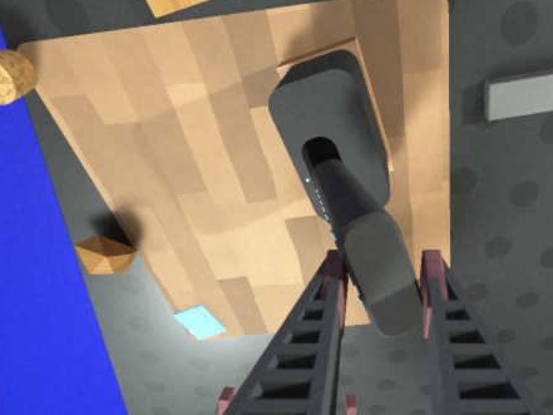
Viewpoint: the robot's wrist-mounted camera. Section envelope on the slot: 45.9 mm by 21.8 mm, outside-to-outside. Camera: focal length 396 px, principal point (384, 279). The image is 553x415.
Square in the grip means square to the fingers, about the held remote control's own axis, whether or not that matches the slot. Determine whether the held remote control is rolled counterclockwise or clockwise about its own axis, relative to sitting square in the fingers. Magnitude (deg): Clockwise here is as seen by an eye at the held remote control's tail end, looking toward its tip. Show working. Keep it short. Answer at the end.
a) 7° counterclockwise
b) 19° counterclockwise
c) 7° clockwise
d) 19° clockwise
Across its tip, its midline runs from (326, 203) to (352, 192)
Square in the fingers, that would run from (324, 198) to (352, 197)
So it's rolled about 19° counterclockwise
Answer: b
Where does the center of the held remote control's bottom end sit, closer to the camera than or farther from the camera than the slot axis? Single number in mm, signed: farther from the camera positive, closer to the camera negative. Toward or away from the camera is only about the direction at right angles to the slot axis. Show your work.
Tip at (339, 197), slot at (328, 173)
Gap along the axis ≈ 32.0 mm
Pushed straight in, it lands at (342, 173)
Its miss has a component of 3.3 px closer to the camera
Scale that way ≈ 1.52 px/mm
Offset = 3.3 / 1.52 = 2.2 mm
Answer: -2.2
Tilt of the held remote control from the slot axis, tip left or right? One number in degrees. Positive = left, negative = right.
+8
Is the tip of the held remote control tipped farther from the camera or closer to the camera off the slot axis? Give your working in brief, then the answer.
Tip at (339, 197)
50 mm back along its center line: (353, 222)
If it were straight, that would be at (332, 249)
The difference has a component of 26.8 px closer to the camera
At about 1.88 px/mm, that's 26.8 / 1.88 = 14.3 mm
Its tail end leans asin(14.3 / 50) = 17° that way, so its tip points farther from the camera
Answer: Farther
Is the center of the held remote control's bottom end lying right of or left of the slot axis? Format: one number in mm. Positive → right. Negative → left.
+8.4
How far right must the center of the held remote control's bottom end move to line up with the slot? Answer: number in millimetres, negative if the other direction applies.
-8.4
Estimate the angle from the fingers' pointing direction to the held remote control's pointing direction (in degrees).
25°
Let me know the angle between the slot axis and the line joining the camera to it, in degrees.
25°
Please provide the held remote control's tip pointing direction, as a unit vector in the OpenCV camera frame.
[-0.23, -0.41, 0.89]
